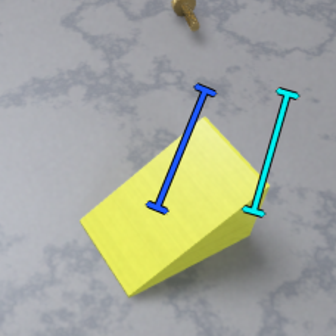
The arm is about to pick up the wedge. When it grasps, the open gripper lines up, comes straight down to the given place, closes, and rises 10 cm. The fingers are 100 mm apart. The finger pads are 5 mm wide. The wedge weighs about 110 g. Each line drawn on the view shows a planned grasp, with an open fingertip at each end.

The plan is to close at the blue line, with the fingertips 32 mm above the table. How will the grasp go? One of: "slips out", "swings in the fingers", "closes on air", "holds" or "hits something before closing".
slips out
